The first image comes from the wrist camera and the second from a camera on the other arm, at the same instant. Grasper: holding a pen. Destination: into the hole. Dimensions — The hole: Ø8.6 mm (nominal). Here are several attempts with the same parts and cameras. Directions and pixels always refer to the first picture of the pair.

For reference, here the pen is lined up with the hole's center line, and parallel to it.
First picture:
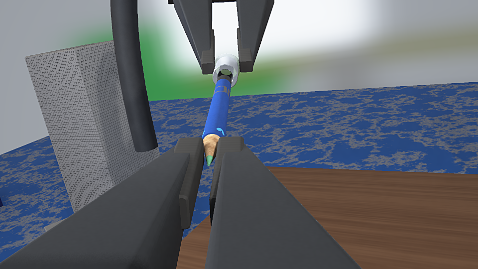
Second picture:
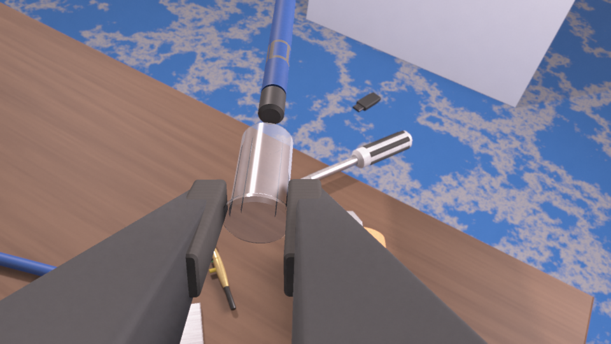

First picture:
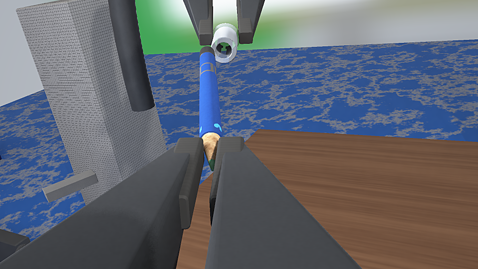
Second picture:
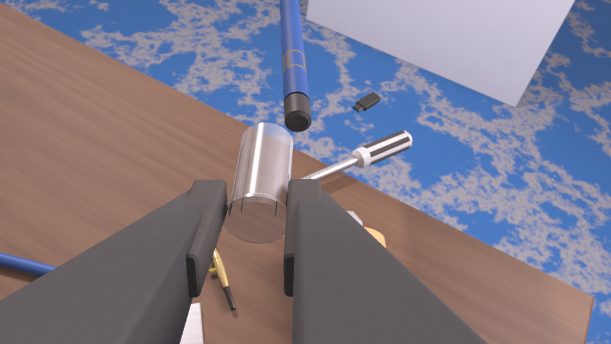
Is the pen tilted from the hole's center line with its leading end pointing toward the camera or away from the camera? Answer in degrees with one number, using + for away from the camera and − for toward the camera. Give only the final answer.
-2
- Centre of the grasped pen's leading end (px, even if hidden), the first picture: (207, 52)
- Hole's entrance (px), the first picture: (223, 50)
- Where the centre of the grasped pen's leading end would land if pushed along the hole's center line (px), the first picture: (208, 49)
